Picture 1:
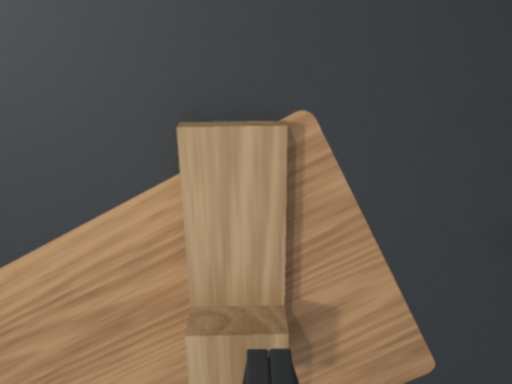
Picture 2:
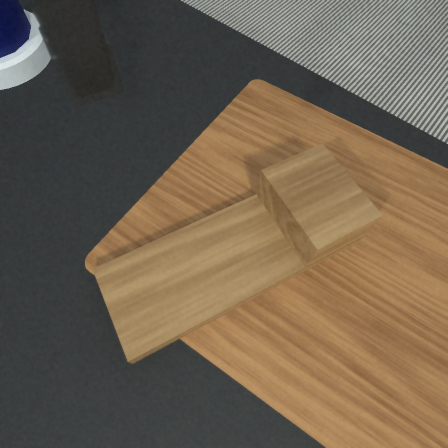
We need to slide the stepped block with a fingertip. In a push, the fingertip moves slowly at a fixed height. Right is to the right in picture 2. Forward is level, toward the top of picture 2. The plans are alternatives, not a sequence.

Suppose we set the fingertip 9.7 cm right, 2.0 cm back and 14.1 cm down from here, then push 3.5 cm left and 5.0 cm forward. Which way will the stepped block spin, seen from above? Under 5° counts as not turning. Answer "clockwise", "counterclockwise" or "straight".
counterclockwise

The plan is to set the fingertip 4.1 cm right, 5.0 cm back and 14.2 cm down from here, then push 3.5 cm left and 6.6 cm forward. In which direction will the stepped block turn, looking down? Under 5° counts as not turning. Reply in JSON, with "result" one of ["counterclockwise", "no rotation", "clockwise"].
{"result": "clockwise"}

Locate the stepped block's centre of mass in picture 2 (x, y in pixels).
(264, 235)
